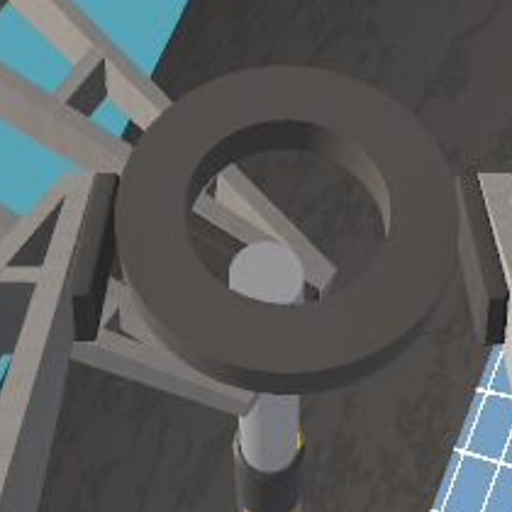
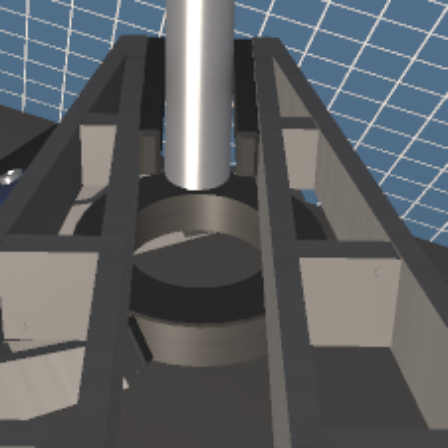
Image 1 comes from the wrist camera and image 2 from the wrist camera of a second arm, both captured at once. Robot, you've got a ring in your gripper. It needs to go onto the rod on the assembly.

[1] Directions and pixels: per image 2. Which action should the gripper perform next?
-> It's lined up and straight, so guide it straight on.
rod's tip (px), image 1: x=266, y=275
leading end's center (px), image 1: x=286, y=235
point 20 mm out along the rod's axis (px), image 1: x=264, y=182
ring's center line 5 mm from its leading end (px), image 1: x=286, y=211
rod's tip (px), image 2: x=197, y=171
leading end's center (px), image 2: x=199, y=237
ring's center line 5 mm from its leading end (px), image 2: x=199, y=271
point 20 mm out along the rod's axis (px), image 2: x=195, y=308
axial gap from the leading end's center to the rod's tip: 10.9 mm
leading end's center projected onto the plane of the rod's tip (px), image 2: x=200, y=162
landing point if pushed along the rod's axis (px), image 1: x=285, y=282
